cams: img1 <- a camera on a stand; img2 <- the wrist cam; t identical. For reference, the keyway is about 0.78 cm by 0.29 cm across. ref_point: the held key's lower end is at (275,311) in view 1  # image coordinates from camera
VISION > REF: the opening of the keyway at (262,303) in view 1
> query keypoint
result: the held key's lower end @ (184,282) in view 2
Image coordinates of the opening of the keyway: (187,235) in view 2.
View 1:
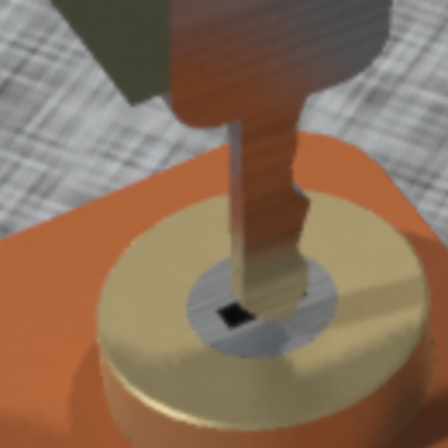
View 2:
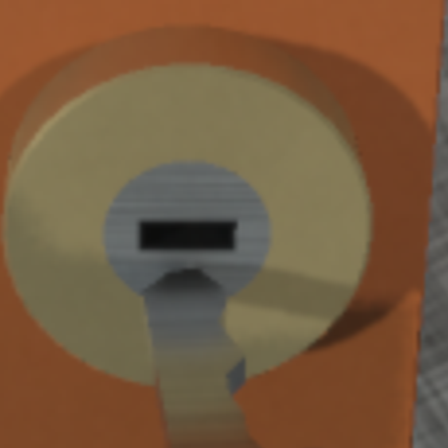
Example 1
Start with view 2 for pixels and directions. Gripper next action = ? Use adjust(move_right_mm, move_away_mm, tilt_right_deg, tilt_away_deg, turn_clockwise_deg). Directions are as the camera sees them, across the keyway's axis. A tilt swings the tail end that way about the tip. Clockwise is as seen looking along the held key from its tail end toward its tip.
adjust(0.4, -3.2, -5, 0, 0)
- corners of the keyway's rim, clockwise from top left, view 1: (215,310), (293,276), (308,295), (230,330)
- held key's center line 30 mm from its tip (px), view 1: (272,52)
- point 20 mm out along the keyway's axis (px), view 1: (242,141)
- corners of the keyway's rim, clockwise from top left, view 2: (138,219), (236,219), (235,251), (137,251)
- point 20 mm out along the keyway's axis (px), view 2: (196,375)
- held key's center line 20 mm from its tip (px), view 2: (218,429)
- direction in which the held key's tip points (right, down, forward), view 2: [-0.09, -0.41, 0.91]
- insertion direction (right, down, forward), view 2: [0.00, -0.41, 0.91]
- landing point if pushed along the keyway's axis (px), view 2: (183,270)
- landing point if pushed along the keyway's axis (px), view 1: (276,326)

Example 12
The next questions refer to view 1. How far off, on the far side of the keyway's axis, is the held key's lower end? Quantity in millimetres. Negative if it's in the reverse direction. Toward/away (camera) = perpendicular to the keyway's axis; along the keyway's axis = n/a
-3.0

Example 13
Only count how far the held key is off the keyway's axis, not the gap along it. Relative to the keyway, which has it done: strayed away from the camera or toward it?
toward
